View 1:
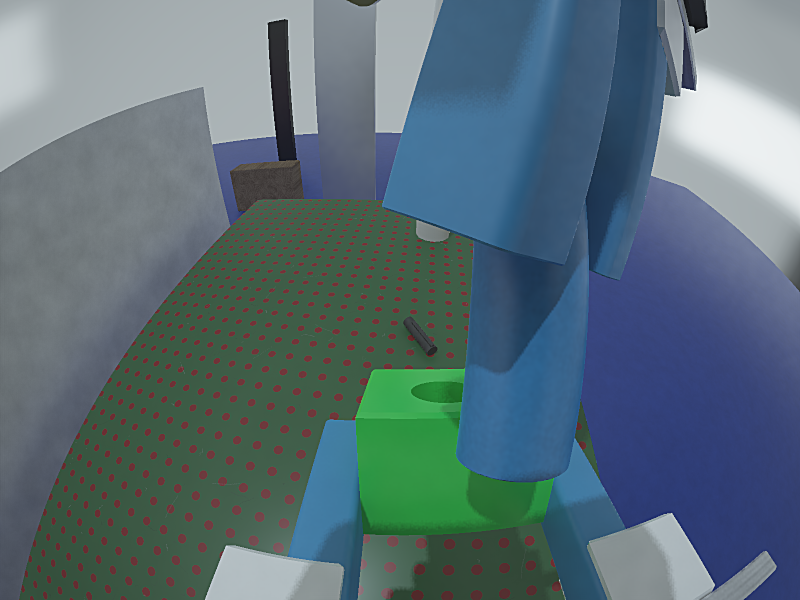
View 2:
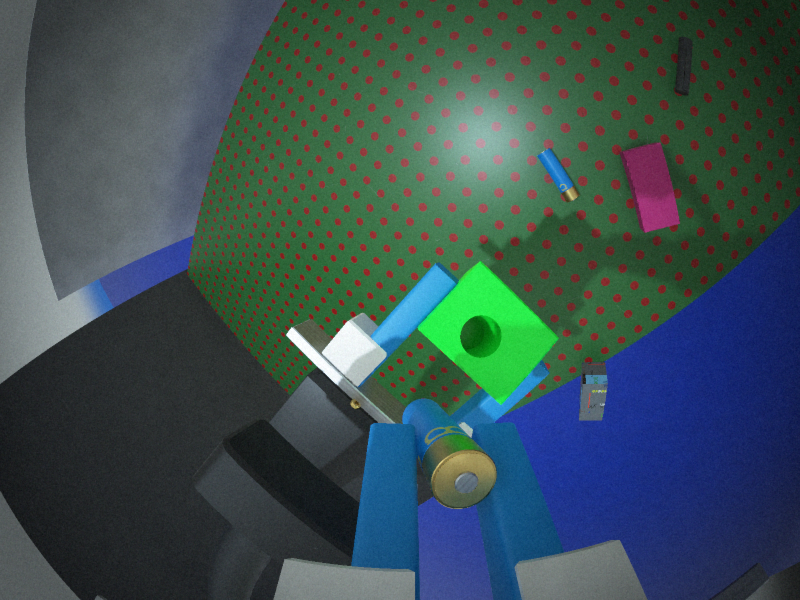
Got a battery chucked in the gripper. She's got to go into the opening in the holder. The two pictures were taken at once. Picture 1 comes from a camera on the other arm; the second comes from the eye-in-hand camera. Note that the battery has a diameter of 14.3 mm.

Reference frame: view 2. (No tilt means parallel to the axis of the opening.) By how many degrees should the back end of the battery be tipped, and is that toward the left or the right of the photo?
8°, toward the left.
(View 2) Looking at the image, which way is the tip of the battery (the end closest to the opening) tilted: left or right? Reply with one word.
left
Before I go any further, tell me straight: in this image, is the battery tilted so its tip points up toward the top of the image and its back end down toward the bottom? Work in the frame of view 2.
No
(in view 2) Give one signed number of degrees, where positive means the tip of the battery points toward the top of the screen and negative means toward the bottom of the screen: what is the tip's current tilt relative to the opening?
-2
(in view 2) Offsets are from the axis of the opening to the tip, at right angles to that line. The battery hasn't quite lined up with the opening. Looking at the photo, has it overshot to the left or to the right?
It has overshot to the left.
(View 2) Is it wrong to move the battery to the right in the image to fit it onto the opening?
No
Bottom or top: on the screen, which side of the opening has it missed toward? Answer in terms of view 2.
bottom
